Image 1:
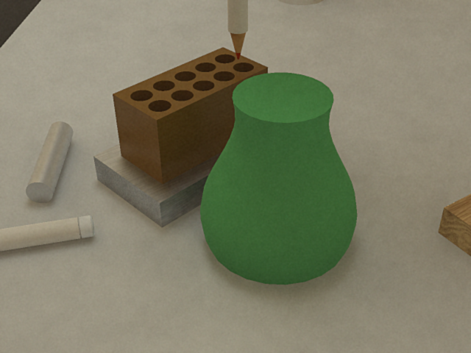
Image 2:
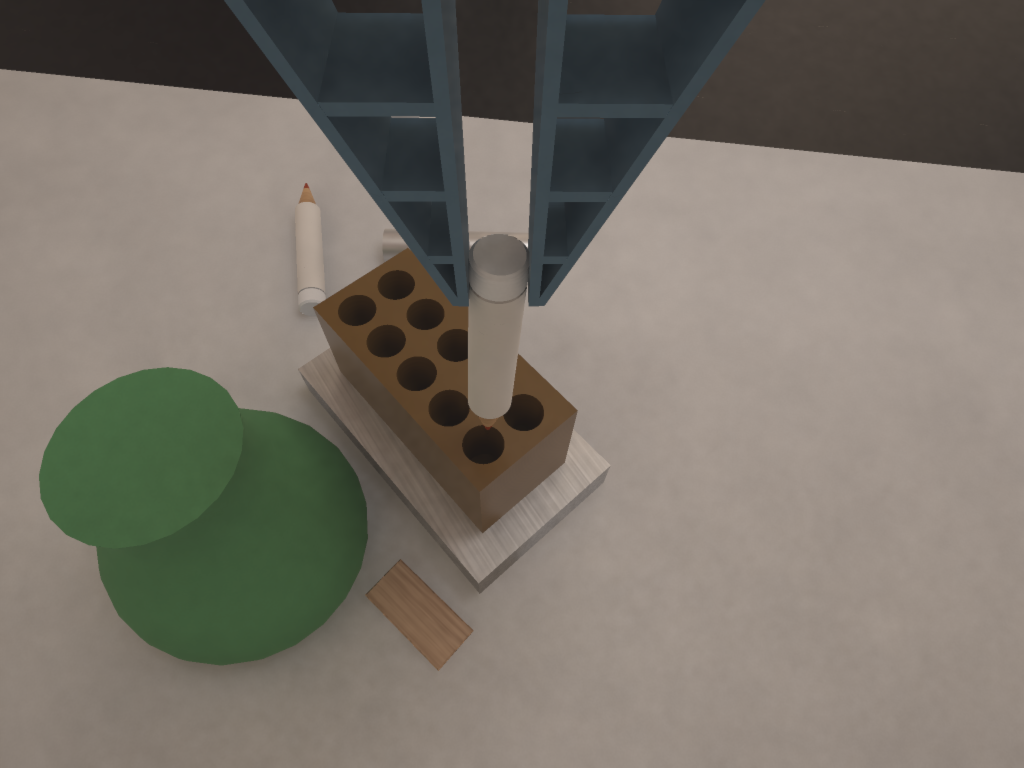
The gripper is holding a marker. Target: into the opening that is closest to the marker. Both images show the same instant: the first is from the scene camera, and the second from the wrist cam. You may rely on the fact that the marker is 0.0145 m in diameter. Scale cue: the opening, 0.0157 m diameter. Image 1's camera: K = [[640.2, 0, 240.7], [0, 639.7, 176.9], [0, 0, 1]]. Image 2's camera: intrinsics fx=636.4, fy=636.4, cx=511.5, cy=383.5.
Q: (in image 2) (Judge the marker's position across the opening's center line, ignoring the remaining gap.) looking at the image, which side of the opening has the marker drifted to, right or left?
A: right

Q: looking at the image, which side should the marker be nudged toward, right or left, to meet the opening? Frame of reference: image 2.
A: left

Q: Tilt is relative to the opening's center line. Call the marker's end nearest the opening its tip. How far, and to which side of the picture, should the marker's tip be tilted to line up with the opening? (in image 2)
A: 2.4° to the right

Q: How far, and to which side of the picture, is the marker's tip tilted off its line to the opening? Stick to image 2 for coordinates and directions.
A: 2.4° to the left

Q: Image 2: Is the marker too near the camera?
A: No

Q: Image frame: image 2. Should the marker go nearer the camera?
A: Yes
